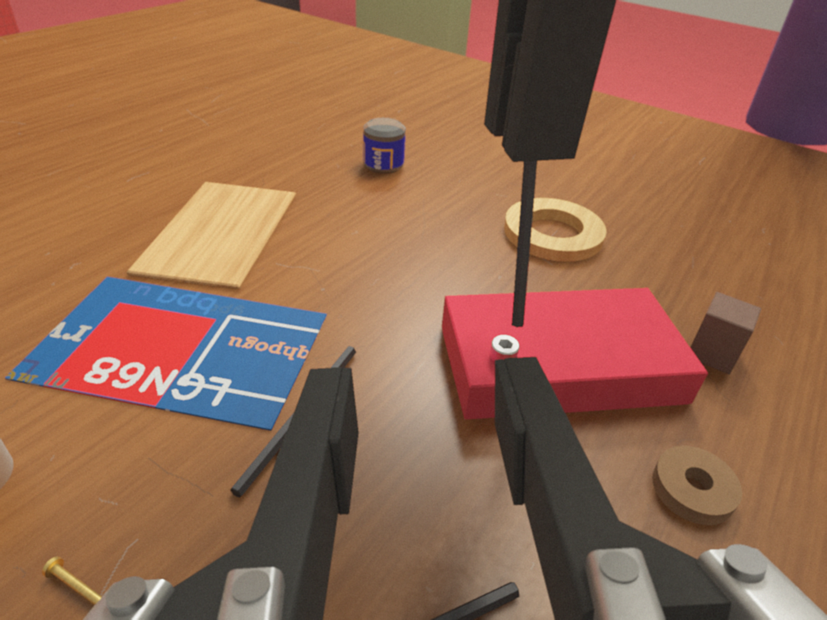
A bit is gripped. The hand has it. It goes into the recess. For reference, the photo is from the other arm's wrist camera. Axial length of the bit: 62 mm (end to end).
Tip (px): (517,325)
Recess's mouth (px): (505,343)
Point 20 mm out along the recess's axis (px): (516,291)
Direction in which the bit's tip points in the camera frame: [-0.01, 0.93, 0.36]
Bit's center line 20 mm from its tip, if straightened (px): (529,269)
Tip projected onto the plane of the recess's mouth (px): (513,344)
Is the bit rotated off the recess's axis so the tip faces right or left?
Right
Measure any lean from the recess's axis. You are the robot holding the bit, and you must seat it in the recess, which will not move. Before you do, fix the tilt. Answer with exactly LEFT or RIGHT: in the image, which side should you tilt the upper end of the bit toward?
RIGHT
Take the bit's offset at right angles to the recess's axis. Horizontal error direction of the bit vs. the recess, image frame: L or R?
R
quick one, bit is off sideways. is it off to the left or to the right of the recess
to the right
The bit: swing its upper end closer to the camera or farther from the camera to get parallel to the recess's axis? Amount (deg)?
17° closer
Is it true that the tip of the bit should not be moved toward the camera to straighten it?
Yes
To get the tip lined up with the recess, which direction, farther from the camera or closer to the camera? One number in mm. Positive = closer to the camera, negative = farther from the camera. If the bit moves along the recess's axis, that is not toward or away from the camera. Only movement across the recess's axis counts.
+0.6
